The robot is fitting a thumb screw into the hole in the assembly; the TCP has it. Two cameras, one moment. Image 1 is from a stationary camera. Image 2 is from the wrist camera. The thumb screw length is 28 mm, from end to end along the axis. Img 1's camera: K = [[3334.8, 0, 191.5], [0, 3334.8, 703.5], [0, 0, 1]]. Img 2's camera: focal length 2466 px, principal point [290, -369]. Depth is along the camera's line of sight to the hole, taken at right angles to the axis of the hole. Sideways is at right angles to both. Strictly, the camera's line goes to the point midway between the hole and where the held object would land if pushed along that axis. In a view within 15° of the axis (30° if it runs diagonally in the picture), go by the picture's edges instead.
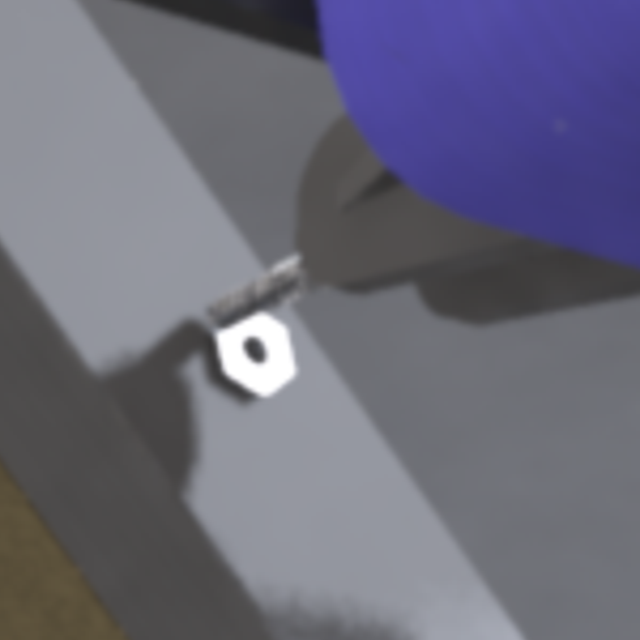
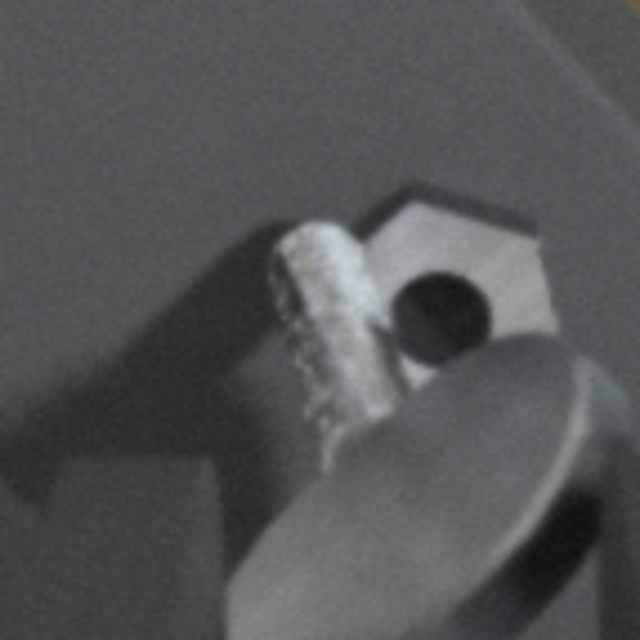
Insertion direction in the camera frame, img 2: [0.04, -0.17, 0.98]

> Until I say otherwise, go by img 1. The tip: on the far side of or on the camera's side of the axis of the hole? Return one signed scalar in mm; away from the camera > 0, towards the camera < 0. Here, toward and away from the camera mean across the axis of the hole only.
-2.2

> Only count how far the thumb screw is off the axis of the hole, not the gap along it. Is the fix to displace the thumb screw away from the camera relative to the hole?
Yes
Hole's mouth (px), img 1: [255, 350]
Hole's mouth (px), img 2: [440, 320]

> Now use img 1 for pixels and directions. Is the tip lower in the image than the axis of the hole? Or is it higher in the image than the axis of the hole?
Higher

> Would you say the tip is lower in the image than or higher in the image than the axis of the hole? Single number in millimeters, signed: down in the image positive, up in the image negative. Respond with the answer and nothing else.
-5.2
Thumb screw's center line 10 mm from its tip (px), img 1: [281, 286]
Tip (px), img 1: [219, 318]
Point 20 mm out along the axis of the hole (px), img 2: [454, 591]
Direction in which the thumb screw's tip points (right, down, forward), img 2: [-0.12, -0.16, 0.98]
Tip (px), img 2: [315, 266]

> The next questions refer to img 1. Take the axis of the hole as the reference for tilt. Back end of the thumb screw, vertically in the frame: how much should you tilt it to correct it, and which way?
5°, up

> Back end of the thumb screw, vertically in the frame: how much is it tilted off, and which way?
5°, down
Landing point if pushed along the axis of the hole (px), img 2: [316, 262]
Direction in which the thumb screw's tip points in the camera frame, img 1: [-0.68, 0.27, 0.68]
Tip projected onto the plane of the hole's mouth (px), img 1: [217, 319]

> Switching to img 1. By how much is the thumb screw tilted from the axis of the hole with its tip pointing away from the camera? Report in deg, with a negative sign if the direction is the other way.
-7

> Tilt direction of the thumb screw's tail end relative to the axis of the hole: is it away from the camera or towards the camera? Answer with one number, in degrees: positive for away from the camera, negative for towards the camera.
7
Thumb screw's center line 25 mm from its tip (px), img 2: [423, 600]

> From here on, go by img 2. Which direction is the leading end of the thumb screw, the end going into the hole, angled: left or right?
left

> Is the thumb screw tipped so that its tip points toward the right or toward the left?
Its tip points toward the left.
